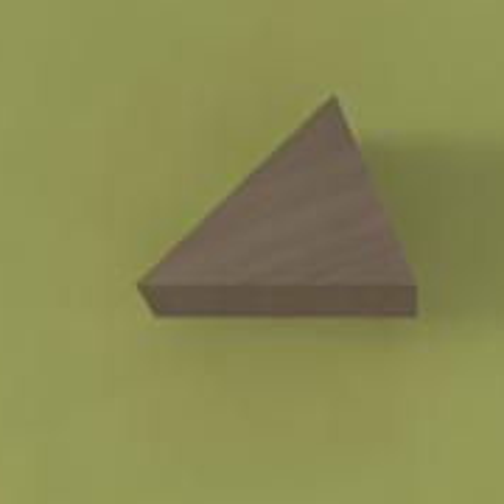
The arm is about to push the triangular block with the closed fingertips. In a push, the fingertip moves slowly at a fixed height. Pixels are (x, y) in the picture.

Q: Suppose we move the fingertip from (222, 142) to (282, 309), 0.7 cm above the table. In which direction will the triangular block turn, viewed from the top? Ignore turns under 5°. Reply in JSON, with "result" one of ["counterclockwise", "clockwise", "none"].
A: {"result": "counterclockwise"}
